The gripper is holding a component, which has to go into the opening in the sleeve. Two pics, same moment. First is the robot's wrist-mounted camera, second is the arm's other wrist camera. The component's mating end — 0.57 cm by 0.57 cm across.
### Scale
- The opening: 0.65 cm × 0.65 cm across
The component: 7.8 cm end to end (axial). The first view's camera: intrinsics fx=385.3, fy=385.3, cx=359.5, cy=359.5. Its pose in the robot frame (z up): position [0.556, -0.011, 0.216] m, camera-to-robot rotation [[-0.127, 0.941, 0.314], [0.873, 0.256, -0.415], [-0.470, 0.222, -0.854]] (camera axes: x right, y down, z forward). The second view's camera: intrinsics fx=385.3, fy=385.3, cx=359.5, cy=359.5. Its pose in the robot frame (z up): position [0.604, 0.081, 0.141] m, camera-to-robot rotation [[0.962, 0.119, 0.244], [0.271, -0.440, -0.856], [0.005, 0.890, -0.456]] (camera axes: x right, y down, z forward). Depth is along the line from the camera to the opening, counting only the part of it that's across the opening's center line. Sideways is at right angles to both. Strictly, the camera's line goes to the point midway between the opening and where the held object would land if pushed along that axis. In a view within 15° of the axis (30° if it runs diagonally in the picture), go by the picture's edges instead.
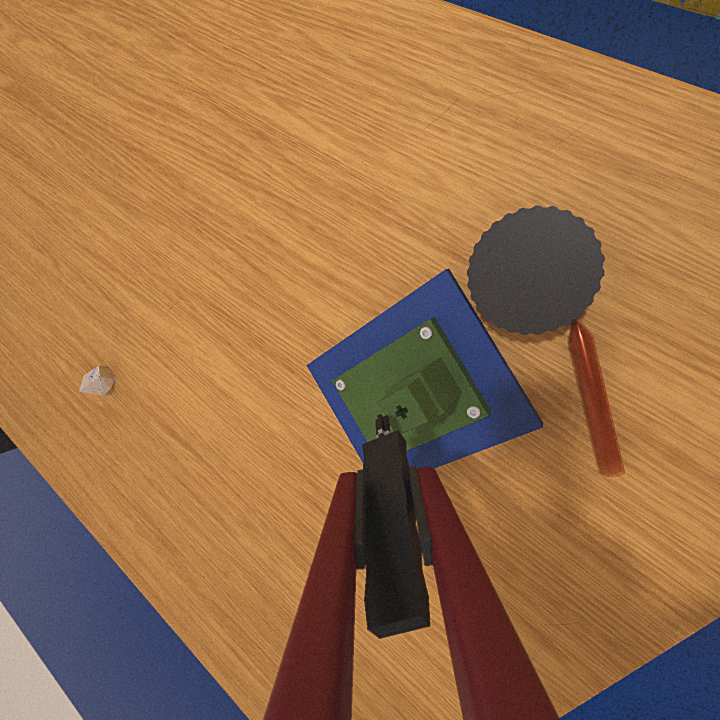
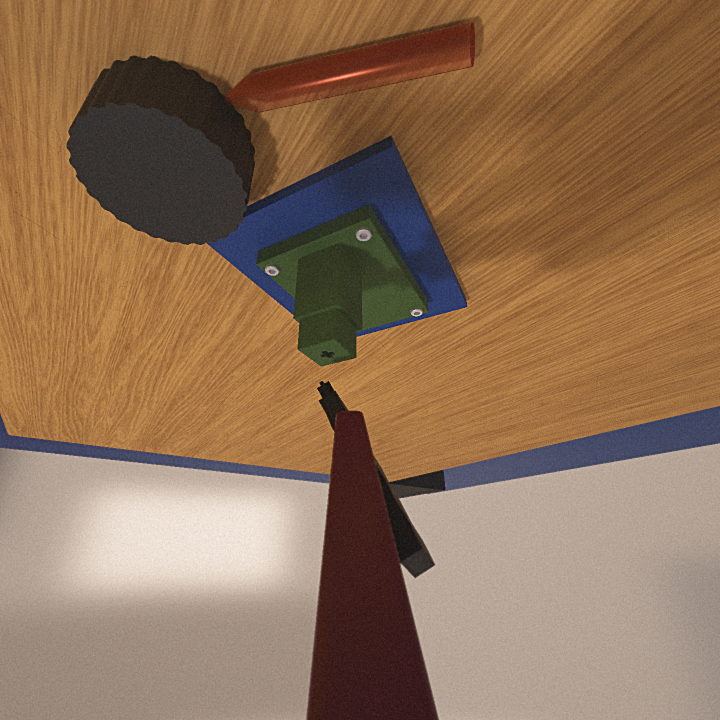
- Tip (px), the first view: (382, 418)
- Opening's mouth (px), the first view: (401, 412)
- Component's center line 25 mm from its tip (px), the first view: (385, 464)
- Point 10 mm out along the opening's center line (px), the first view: (392, 420)
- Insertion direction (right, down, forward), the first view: [0.47, -0.22, 0.85]
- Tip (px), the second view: (323, 385)
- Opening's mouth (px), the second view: (327, 354)
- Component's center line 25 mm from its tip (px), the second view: (345, 426)
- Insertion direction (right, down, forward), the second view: [-0.01, -0.89, 0.46]
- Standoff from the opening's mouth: 12.7 mm
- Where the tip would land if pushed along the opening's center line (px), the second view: (324, 358)
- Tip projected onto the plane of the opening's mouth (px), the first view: (393, 408)

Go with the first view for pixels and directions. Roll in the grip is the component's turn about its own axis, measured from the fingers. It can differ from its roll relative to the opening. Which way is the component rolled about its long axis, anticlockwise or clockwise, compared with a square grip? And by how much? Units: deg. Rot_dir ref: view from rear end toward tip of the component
24° anticlockwise

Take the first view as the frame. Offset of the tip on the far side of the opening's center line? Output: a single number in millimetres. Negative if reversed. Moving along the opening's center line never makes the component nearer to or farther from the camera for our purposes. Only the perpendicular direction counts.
+1.8

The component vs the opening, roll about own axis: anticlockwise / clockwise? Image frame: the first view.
Clockwise

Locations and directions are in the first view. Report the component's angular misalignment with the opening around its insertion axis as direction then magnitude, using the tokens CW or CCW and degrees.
CW 10

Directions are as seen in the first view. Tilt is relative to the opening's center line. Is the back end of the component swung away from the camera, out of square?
No

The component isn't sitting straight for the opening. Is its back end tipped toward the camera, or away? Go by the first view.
Toward

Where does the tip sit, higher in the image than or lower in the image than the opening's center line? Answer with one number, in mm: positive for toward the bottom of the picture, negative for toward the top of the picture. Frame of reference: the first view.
-3.4

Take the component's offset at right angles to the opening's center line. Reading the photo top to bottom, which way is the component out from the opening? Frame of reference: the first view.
Toward the top

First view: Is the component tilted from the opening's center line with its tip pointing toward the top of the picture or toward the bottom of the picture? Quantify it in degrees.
34° up

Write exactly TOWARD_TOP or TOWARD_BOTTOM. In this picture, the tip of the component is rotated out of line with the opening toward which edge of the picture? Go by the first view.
TOWARD_TOP

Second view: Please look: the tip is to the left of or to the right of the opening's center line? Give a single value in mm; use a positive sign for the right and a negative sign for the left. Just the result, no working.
-1.1

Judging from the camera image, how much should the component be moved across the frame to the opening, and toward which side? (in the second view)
1.1 mm toward the right
